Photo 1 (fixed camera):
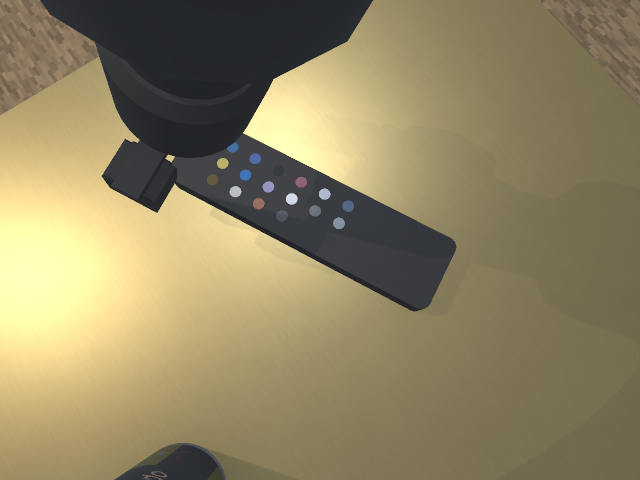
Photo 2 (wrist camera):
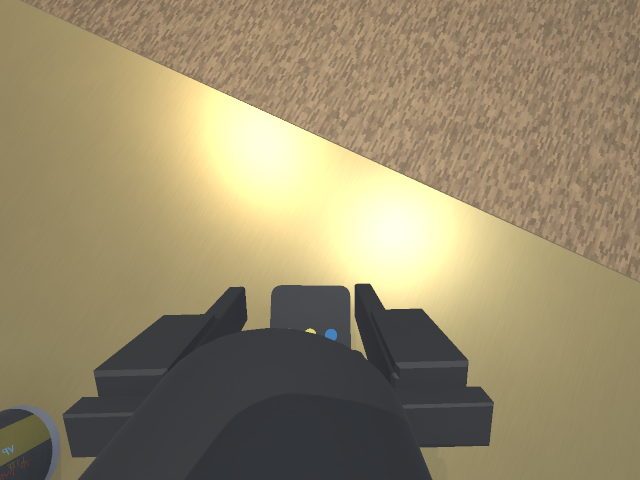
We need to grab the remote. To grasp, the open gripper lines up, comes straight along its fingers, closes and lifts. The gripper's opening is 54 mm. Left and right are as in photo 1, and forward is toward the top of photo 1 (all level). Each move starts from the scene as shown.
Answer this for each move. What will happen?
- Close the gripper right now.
The fingers miss it, and close on air.
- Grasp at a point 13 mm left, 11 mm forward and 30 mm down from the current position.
It slips out of the fingers as they lift.
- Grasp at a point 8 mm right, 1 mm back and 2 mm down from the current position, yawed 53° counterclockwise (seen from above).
The fingers miss it, and close on air.
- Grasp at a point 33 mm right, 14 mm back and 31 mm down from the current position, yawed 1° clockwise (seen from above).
It's held firmly, and lifts cleanly.
